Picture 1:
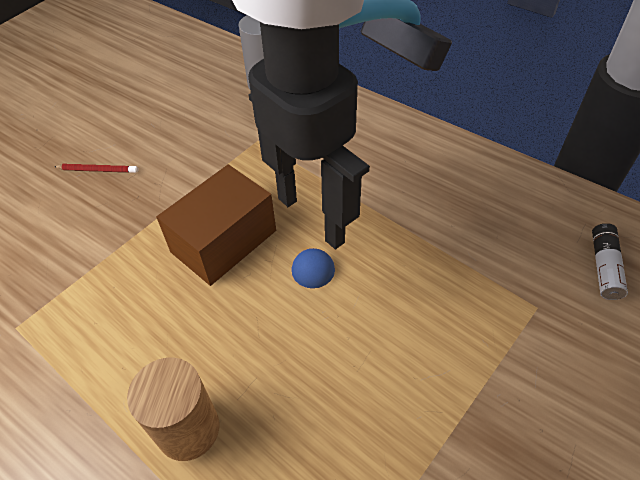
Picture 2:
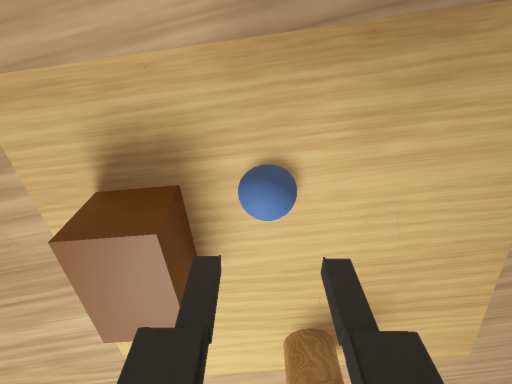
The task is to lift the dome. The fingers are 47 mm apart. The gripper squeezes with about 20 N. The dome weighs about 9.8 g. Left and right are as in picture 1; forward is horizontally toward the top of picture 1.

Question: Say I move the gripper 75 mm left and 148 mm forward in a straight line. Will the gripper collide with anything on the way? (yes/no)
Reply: no
